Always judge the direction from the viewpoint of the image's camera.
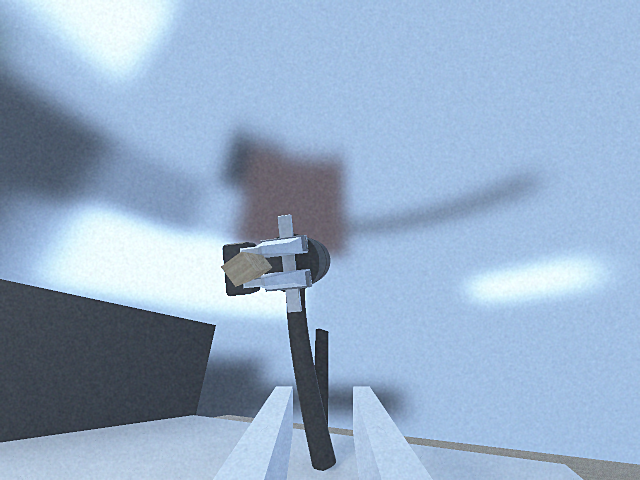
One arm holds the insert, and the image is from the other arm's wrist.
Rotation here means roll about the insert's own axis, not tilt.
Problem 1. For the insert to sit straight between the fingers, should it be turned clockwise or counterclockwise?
Clockwise
